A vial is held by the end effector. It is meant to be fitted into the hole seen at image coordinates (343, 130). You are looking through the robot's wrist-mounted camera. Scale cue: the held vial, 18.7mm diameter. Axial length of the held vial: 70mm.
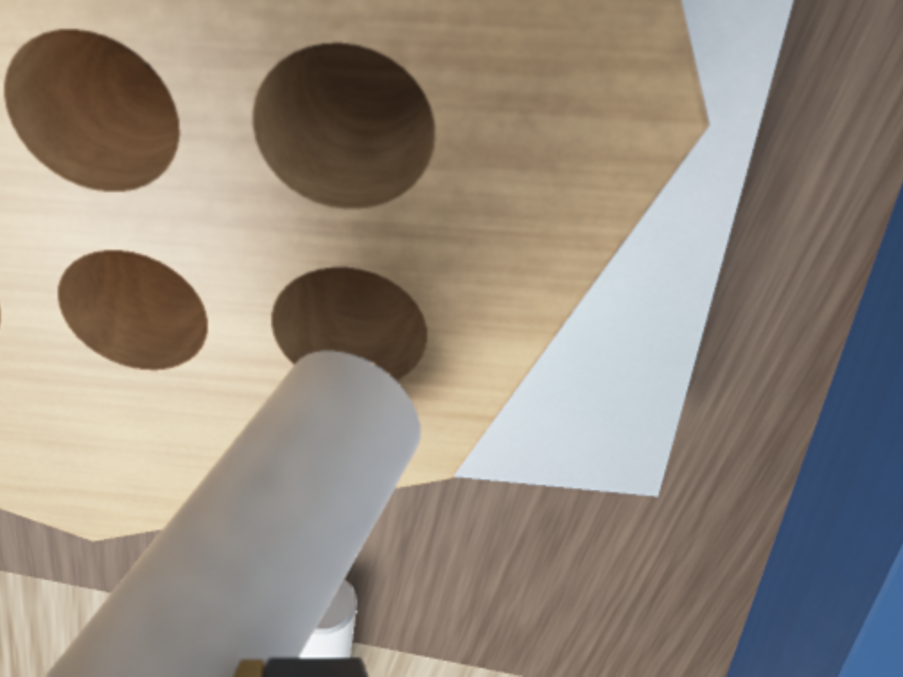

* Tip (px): (356, 405)
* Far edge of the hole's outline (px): (326, 205)
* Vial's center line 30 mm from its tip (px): (225, 599)
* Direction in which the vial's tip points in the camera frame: [0.41, -0.51, 0.75]
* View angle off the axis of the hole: 29 degrees
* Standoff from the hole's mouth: 5.8 mm
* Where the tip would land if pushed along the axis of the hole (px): (362, 374)
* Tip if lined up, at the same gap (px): (334, 156)

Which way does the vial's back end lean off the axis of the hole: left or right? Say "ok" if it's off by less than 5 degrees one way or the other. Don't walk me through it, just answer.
Left

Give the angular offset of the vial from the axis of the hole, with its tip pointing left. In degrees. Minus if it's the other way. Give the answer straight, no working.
-17

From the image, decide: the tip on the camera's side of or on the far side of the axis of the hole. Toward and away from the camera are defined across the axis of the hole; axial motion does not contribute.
Far side

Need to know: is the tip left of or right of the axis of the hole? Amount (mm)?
Right, 9.6 mm

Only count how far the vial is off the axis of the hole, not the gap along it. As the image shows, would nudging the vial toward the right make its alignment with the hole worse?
Yes
